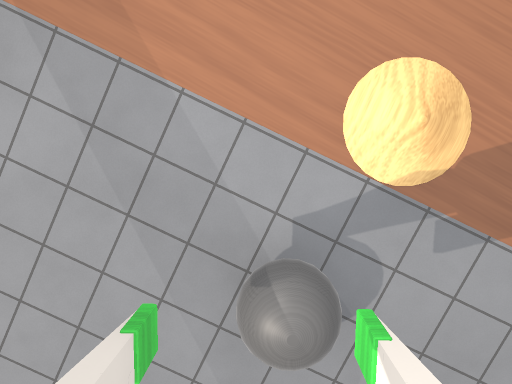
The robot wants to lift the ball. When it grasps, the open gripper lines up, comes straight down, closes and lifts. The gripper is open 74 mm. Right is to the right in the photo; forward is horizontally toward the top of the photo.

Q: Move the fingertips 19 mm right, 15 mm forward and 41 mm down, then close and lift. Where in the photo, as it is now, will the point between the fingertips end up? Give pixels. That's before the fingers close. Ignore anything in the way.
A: (296, 259)

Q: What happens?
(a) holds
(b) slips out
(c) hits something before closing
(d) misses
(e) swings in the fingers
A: b

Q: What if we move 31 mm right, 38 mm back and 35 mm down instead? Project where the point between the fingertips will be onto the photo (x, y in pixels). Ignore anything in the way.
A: (321, 367)

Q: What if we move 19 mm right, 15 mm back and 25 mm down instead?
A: (299, 333)
